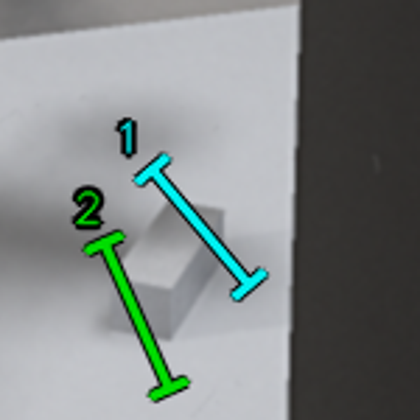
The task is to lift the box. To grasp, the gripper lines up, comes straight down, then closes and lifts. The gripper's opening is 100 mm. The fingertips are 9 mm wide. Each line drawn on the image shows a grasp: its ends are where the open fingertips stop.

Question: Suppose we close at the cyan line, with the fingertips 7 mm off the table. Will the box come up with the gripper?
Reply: No
